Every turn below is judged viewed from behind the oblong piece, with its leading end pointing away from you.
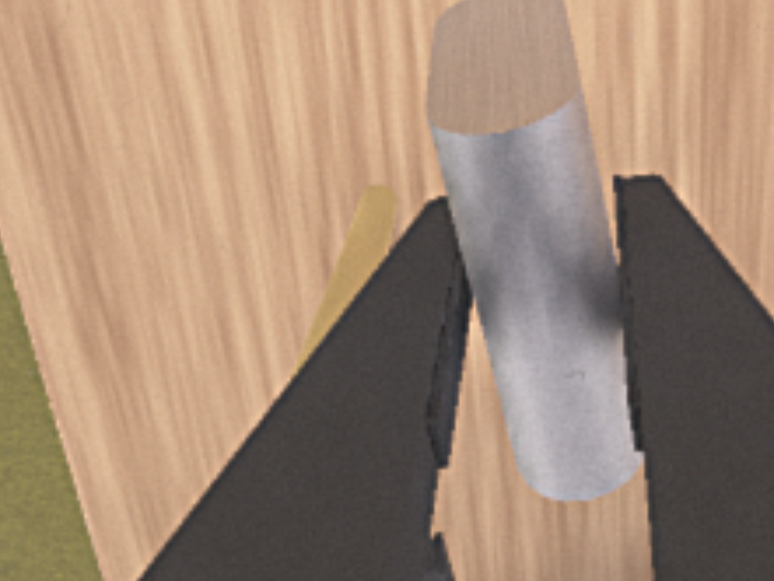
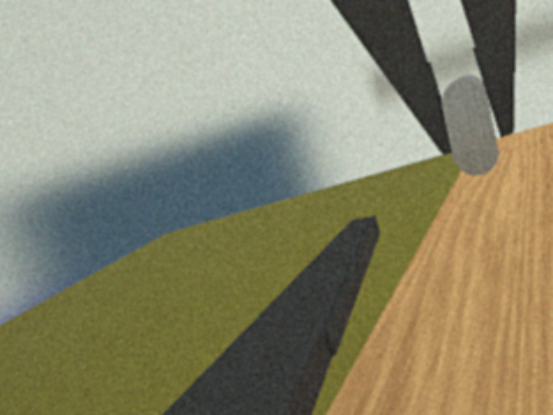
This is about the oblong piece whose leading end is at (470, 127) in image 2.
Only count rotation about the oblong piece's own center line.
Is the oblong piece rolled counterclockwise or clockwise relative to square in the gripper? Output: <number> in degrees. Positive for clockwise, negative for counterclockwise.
-5
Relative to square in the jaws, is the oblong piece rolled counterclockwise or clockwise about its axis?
counterclockwise
